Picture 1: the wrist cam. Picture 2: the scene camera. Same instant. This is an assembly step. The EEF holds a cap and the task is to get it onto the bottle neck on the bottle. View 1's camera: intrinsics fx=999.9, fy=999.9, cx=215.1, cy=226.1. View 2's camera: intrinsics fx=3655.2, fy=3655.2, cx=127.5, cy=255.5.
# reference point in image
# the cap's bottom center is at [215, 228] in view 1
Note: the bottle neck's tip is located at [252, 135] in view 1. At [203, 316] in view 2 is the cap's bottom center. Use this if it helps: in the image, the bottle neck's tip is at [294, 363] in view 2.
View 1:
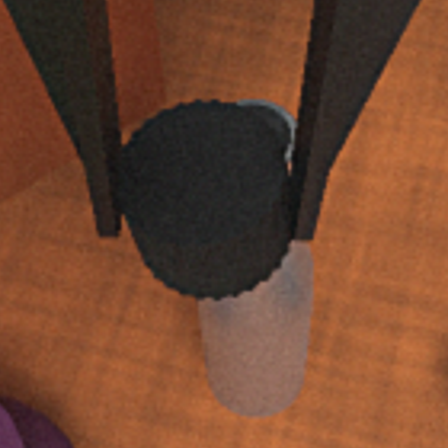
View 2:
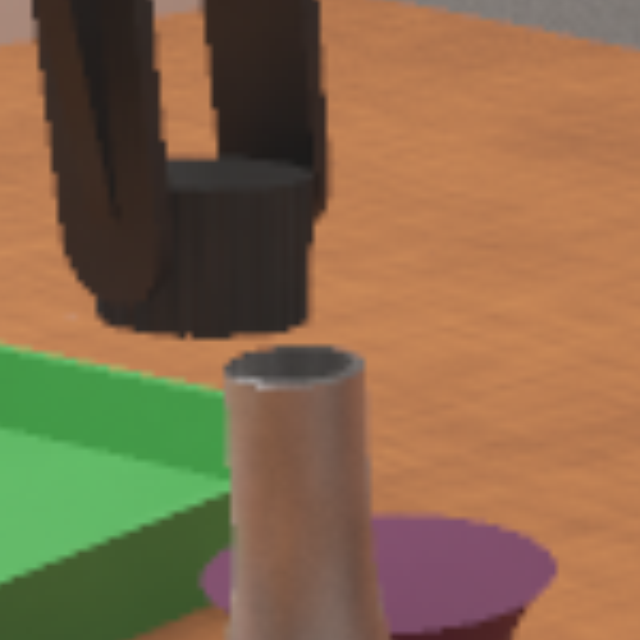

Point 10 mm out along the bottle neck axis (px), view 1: [252, 90]
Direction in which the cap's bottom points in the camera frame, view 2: [-0.01, 0.98, 0.18]
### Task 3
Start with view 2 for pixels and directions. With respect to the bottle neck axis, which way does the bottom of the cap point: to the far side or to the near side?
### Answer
Near side
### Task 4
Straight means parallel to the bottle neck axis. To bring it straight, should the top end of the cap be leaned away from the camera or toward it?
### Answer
Lean it 4.2 degrees toward the camera.
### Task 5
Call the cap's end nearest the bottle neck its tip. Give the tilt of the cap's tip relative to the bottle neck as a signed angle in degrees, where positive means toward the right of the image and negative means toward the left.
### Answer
-3.7°
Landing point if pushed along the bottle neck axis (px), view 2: [204, 328]
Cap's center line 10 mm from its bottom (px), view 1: [203, 186]
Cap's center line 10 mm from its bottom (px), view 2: [204, 211]
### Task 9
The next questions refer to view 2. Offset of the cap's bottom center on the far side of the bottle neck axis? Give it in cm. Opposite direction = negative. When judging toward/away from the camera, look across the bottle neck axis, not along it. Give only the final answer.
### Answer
1.34
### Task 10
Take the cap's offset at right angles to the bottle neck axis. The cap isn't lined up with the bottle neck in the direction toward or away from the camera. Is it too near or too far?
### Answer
Too far
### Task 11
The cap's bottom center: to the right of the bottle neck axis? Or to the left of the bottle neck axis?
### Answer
Left
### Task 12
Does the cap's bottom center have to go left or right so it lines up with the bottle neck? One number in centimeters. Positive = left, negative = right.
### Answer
-0.81
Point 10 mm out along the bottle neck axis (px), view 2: [288, 256]
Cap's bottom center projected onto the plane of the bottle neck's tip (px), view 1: [215, 232]
